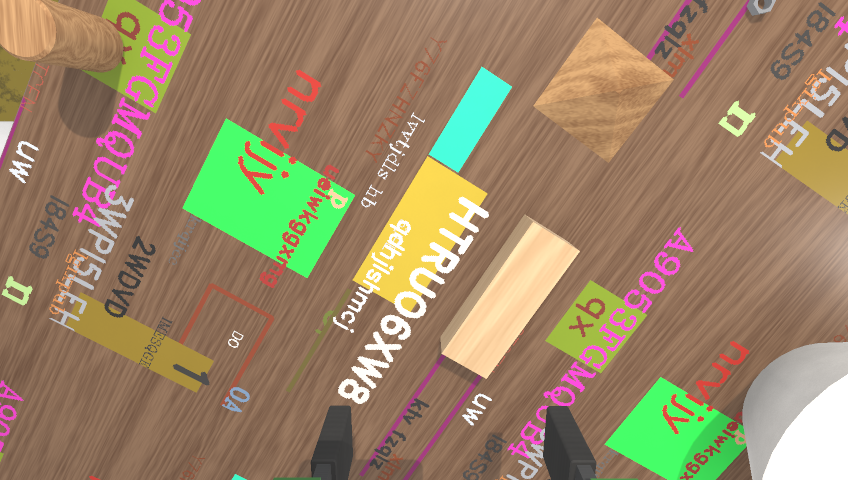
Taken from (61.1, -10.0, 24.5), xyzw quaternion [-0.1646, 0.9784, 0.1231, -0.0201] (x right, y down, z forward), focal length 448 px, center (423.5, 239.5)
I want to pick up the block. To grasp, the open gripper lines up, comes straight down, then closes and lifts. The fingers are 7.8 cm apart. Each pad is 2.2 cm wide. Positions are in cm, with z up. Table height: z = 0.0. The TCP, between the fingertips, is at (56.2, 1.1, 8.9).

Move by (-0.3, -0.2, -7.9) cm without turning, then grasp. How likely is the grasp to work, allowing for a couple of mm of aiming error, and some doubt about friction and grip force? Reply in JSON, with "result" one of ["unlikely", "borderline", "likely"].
{"result": "borderline"}
